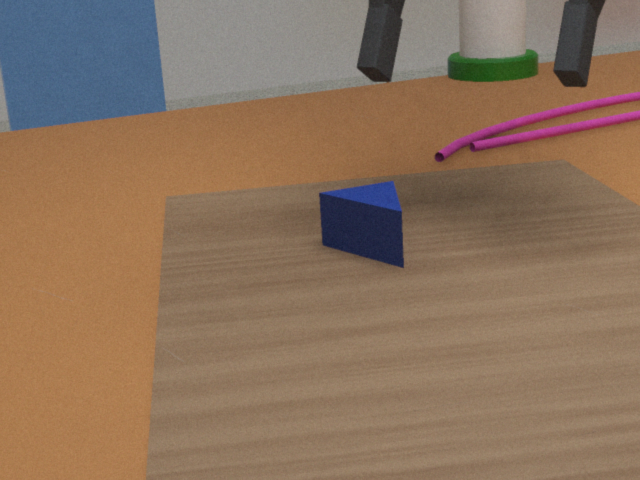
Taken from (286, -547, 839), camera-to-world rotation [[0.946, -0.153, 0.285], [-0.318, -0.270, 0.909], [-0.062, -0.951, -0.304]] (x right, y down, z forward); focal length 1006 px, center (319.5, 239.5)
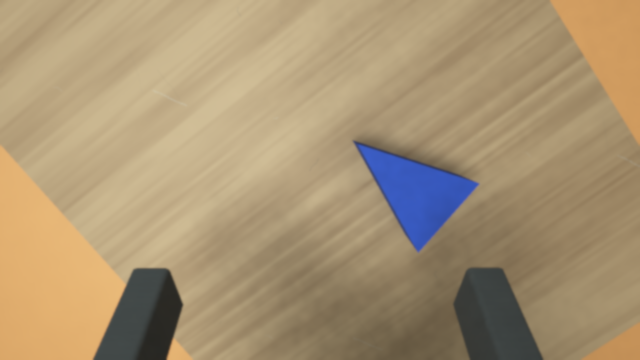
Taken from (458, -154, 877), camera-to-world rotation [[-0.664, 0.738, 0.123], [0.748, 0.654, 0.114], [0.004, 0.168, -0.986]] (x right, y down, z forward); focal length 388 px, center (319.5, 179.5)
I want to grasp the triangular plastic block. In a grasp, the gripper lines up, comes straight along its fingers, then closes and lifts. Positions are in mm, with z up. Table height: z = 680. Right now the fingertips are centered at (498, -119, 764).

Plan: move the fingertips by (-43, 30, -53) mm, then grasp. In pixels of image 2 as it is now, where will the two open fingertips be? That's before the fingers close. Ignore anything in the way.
(334, 208) and (532, 208)

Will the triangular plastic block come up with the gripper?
No.
